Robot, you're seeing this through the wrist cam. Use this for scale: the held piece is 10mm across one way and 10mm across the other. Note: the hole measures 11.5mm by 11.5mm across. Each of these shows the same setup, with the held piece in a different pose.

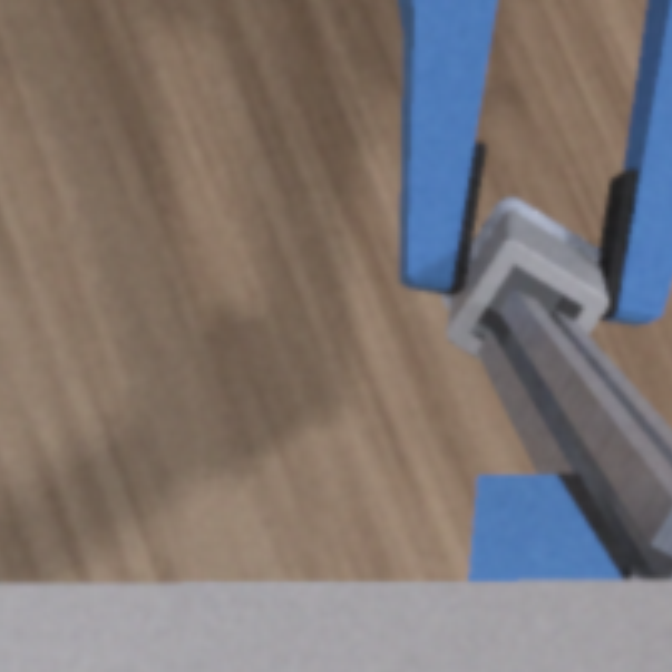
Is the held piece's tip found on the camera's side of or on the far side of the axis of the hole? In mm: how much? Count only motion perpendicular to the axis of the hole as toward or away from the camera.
1 mm to the far side

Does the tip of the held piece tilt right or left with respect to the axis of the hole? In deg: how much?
7 degrees left

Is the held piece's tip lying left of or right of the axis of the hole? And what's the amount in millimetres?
0 mm

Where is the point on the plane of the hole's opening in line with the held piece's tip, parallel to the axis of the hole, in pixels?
(526, 330)

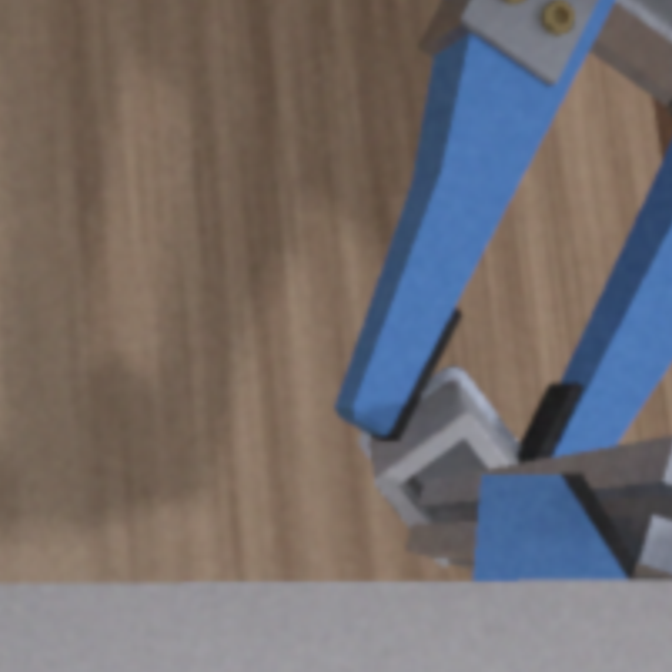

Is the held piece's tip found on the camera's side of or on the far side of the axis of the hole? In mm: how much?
3 mm to the far side

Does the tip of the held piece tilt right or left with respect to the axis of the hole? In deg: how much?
12 degrees left

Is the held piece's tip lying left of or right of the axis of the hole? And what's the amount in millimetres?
2 mm left

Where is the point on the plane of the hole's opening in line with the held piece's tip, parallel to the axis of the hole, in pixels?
(446, 516)

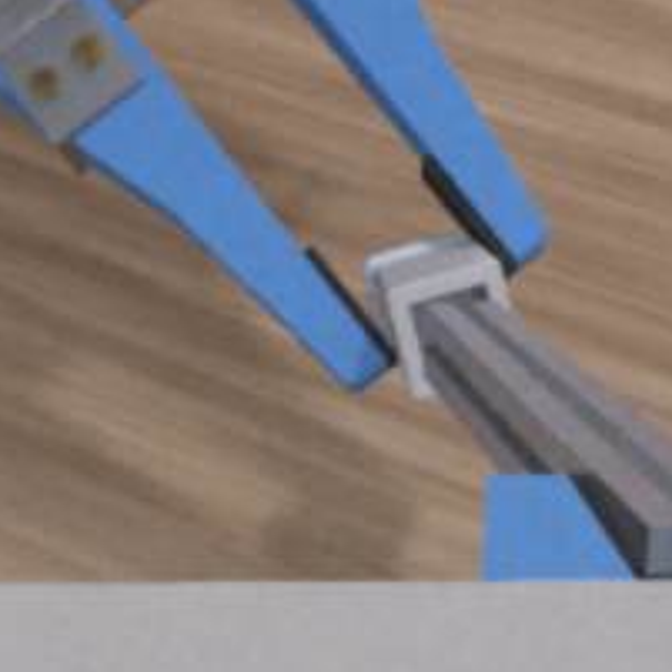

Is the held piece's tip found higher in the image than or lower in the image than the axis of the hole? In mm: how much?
1 mm higher

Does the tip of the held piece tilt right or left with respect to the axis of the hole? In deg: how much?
3 degrees left

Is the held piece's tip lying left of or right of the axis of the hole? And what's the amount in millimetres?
1 mm left

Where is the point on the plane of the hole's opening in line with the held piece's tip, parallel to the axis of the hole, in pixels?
(448, 323)

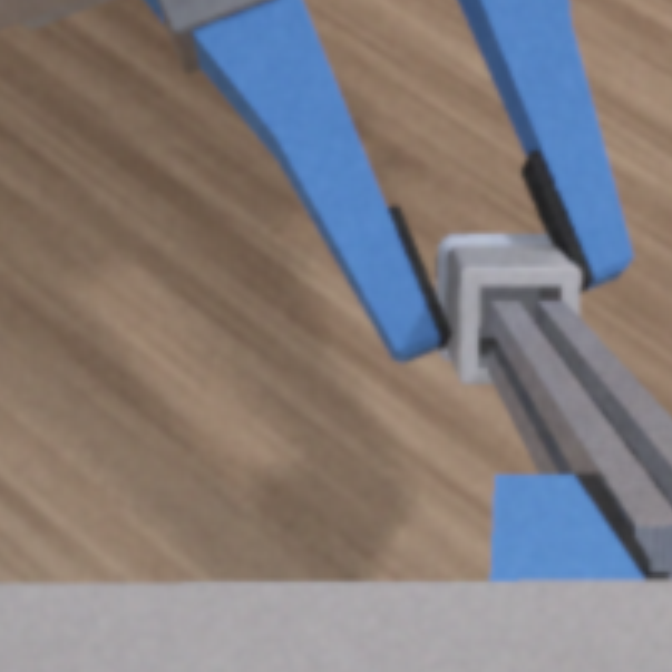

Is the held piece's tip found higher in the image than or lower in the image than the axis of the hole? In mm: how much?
0 mm

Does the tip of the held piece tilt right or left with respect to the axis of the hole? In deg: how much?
0 degrees

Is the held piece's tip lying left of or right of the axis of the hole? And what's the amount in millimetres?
0 mm

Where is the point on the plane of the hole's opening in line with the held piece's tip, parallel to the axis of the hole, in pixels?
(519, 327)

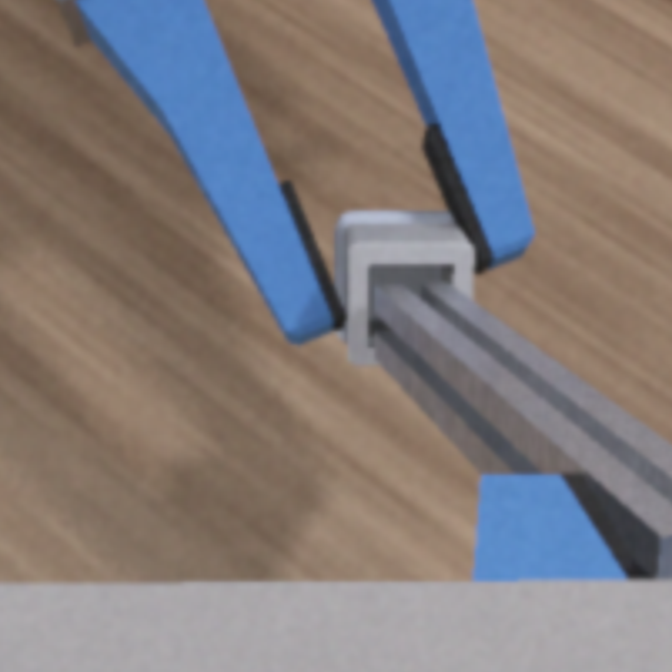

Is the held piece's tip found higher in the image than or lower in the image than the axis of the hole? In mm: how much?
2 mm lower

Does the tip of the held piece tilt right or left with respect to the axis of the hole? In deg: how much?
11 degrees left

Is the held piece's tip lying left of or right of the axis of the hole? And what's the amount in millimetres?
0 mm

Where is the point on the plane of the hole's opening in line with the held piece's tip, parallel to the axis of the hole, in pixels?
(410, 318)

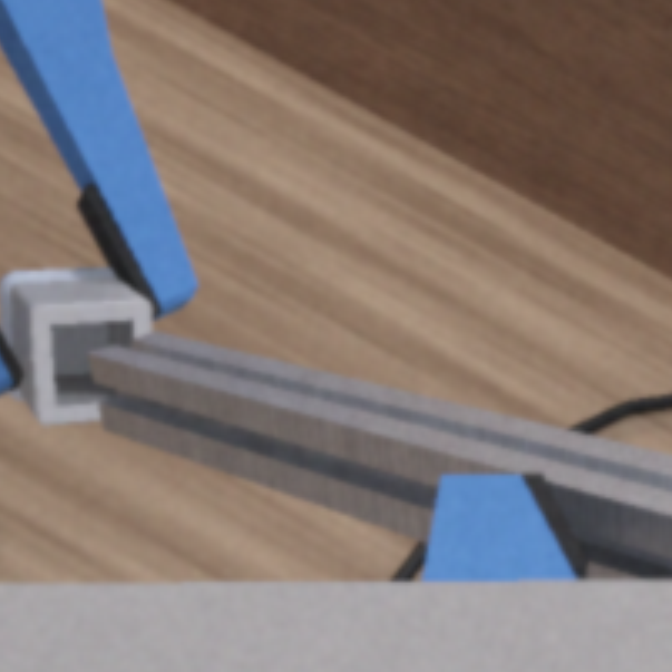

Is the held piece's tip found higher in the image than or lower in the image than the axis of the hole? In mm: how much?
2 mm higher

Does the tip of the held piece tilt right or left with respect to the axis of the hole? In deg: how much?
20 degrees left

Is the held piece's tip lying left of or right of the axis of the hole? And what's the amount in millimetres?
0 mm

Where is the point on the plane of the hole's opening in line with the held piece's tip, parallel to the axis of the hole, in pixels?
(97, 347)

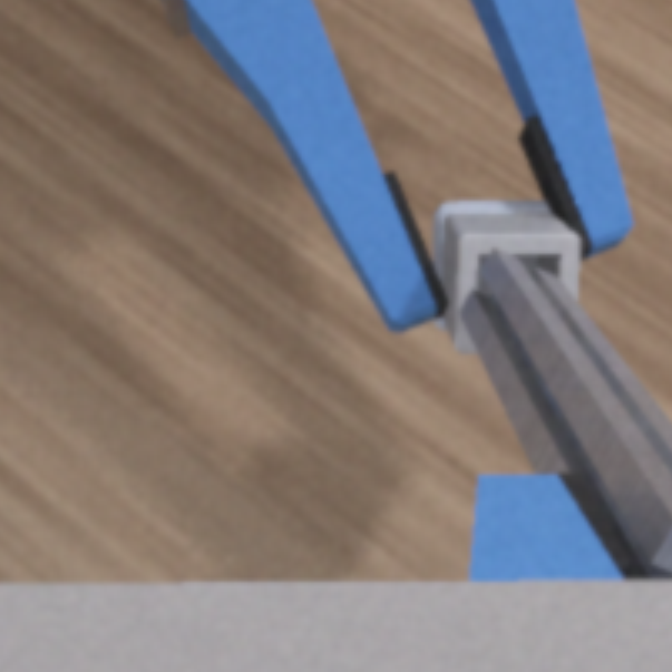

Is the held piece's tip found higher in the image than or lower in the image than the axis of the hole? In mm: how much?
1 mm higher

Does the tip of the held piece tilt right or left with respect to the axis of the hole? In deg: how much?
1 degree left

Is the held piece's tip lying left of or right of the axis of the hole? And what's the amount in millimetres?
2 mm left

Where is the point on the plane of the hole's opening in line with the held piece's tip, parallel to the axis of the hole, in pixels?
(503, 288)

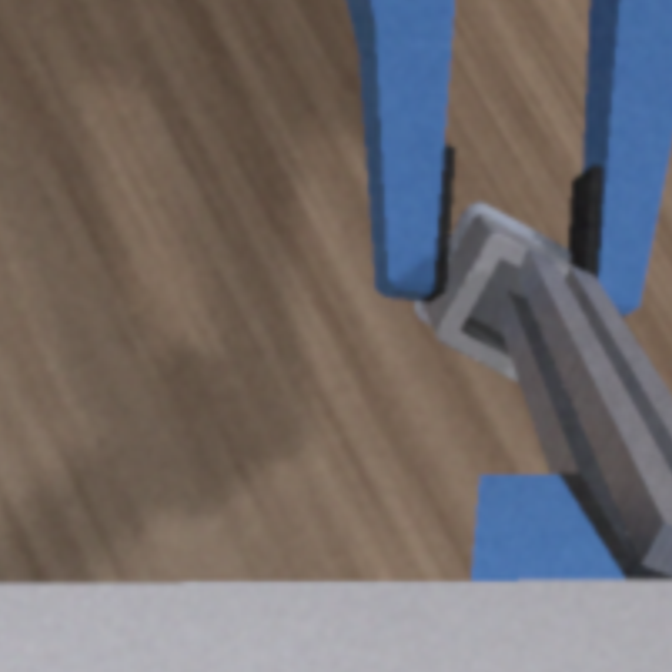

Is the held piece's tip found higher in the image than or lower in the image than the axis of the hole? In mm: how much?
3 mm higher

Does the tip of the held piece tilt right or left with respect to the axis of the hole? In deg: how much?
2 degrees right

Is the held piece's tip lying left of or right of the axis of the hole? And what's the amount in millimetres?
3 mm right

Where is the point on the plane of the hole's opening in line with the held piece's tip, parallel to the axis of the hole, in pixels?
(541, 291)
